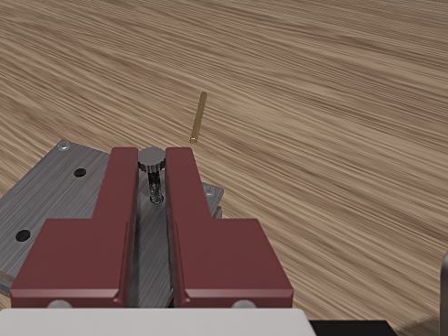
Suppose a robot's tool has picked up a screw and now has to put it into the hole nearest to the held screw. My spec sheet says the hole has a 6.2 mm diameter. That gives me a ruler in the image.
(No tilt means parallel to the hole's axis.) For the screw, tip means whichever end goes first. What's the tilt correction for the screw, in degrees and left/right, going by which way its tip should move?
3° left
